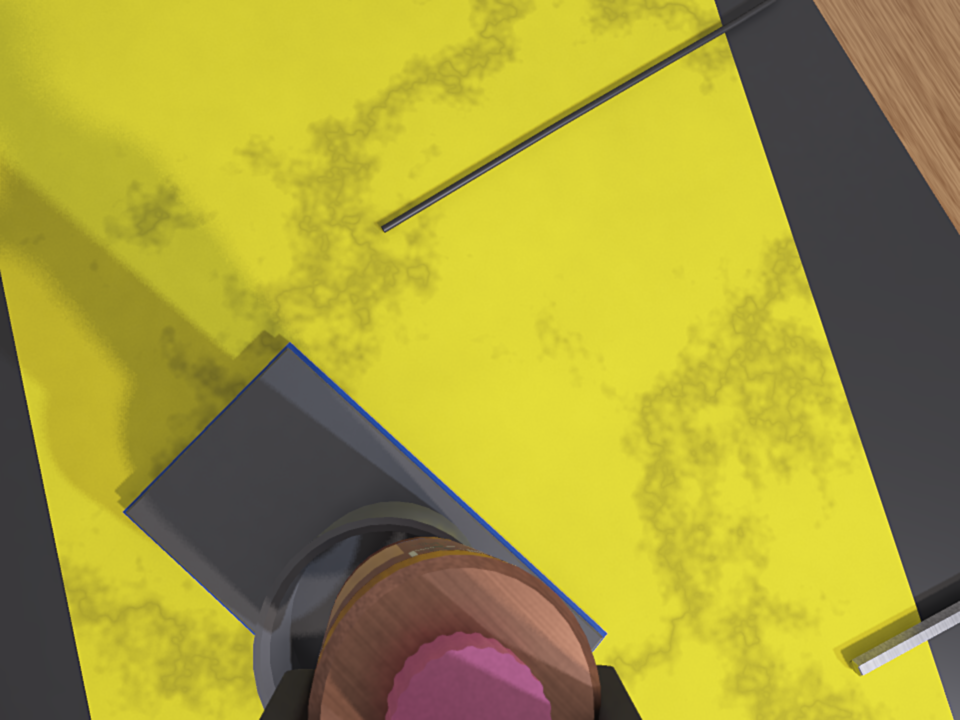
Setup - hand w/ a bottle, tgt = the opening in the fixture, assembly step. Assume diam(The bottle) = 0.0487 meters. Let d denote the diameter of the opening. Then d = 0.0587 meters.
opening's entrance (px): [383, 647]
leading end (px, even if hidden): [423, 633]
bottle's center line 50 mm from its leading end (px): [446, 681]
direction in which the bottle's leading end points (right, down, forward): [-0.17, 0.20, 0.97]
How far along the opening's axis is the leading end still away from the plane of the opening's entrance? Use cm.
Unclear when looking along the axis: about 0.00 to 1.10 cm. A look from the side would help.
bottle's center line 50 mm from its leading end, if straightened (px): [426, 700]
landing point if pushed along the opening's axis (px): [423, 630]
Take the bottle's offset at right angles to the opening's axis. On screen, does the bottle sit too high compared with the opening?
Yes
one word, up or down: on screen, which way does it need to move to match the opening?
down
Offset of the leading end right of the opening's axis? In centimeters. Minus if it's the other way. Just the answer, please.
+1.03
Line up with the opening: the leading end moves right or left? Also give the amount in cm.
left, 1.03 cm
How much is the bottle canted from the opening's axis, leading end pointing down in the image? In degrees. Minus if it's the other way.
+4
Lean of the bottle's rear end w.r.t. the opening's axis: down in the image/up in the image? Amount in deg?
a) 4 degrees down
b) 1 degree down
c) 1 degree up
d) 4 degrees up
d
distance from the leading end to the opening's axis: 1.10 cm
